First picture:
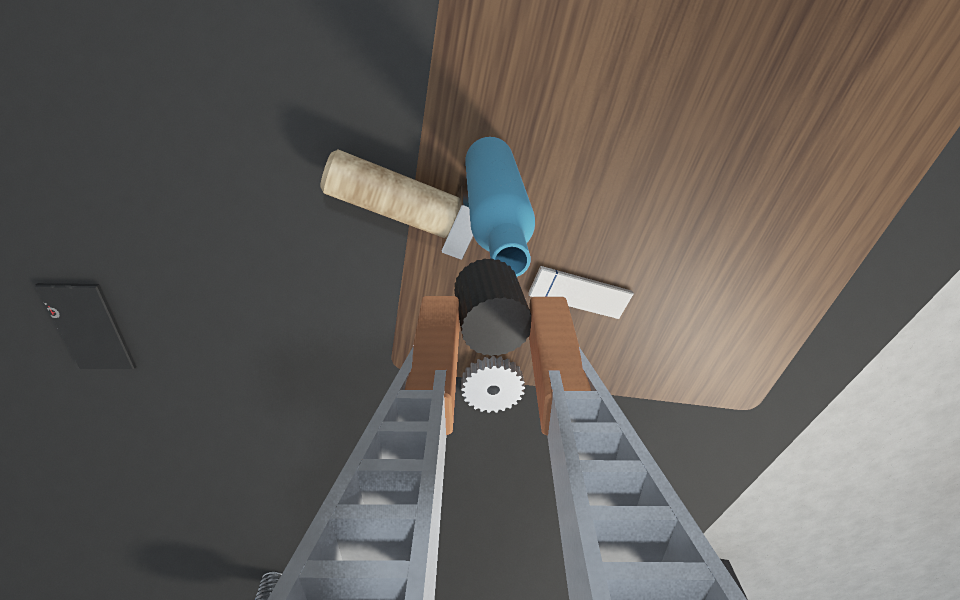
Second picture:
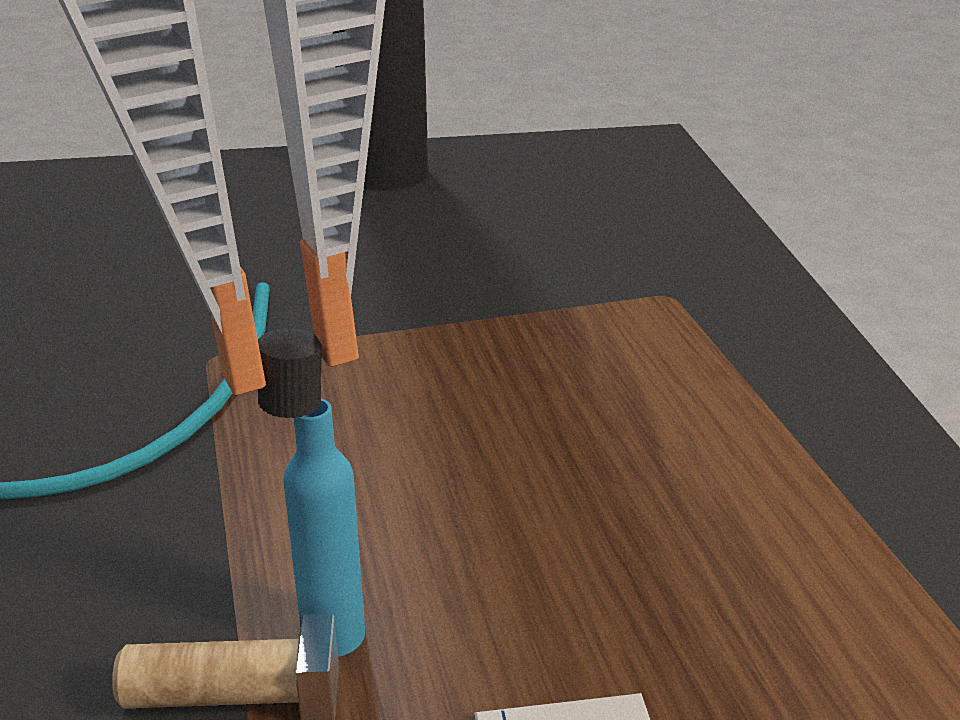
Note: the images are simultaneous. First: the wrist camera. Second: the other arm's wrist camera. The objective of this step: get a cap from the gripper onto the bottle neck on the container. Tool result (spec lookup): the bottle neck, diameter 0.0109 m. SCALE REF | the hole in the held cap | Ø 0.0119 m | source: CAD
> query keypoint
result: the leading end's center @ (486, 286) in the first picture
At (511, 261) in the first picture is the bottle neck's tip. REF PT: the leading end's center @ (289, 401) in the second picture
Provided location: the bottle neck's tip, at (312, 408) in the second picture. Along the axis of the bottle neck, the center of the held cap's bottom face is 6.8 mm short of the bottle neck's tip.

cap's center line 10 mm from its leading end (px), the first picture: (491, 307)
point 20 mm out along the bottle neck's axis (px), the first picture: (519, 301)
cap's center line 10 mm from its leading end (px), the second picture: (289, 370)
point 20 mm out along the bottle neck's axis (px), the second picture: (306, 347)
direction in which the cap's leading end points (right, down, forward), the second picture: [-0.08, 0.86, 0.50]
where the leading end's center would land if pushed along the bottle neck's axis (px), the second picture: (291, 421)
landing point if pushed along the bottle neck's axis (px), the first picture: (484, 273)

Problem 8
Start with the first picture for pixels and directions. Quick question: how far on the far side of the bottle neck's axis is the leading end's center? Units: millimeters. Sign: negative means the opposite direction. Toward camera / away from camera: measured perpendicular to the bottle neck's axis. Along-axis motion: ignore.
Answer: 2.5

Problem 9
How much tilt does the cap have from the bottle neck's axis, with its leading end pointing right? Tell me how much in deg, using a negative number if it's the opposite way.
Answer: -5

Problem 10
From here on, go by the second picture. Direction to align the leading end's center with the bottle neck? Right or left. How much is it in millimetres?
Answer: 6.0 mm right

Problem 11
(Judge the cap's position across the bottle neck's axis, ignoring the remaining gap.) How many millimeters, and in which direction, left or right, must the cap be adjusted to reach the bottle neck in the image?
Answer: 6.0 mm, right
